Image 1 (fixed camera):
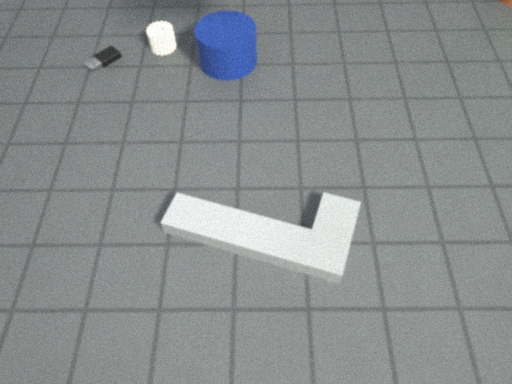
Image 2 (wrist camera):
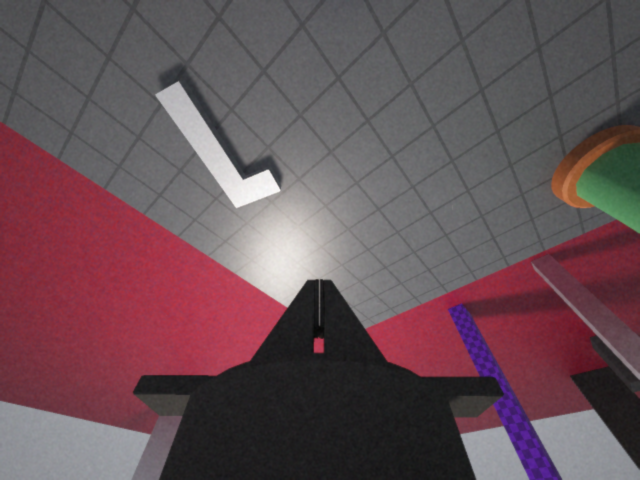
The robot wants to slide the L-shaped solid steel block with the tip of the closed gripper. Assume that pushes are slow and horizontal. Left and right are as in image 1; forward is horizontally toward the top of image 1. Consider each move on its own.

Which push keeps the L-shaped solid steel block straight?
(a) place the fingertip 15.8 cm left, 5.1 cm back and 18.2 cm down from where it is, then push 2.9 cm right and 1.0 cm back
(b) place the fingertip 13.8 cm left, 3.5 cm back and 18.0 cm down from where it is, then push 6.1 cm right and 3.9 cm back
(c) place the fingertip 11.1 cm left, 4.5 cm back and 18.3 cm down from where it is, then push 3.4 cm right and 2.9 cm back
(a)
